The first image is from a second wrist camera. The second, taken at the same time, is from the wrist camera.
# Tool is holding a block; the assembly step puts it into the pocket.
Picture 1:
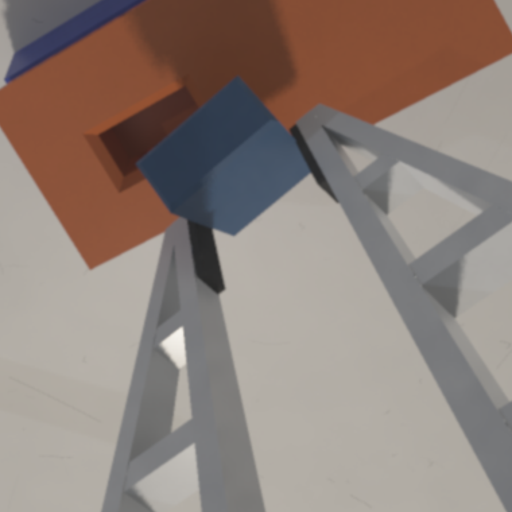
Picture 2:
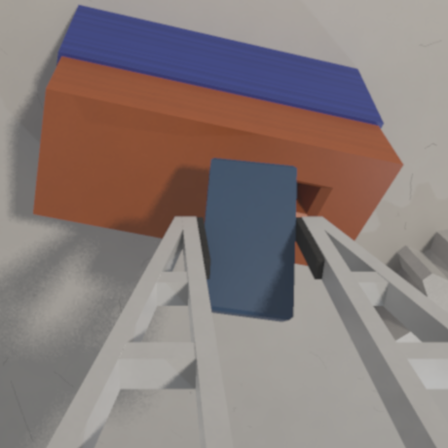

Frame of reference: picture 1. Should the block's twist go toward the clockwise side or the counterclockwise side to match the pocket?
clockwise

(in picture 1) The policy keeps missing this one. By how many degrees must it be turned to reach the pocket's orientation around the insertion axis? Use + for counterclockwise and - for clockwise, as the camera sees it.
-13°

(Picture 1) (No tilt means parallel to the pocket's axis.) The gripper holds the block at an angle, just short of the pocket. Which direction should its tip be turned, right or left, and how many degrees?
Left, 18 degrees

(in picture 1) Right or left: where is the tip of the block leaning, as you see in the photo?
right

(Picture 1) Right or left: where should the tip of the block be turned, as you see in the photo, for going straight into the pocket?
left

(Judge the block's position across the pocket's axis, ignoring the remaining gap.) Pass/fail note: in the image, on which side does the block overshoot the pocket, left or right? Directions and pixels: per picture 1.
Right

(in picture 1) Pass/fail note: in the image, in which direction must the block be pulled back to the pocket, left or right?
Left

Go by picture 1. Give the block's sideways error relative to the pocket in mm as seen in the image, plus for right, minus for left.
+20.1 mm

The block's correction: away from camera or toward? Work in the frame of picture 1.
Toward the camera.

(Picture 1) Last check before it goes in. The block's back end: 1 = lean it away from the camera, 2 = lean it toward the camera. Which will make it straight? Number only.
1

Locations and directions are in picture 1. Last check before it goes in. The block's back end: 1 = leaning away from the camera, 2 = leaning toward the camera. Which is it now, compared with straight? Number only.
2

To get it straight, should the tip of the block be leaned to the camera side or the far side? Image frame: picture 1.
Lean it 29° to the camera side.
